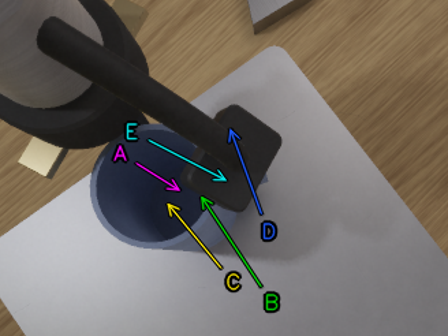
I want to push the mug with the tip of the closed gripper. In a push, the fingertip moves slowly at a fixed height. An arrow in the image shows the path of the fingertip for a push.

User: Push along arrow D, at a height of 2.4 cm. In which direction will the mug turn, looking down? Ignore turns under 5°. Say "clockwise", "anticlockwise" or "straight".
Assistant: anticlockwise
